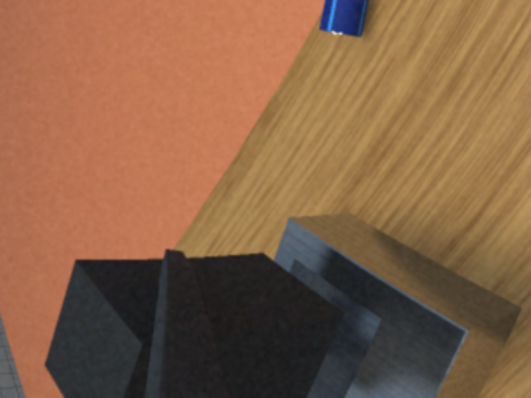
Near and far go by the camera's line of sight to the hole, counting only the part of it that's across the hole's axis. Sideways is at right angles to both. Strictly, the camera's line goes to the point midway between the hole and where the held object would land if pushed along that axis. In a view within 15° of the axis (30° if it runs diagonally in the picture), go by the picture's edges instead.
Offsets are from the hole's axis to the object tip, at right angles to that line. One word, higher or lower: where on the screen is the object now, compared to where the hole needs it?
higher
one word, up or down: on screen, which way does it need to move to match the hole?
down
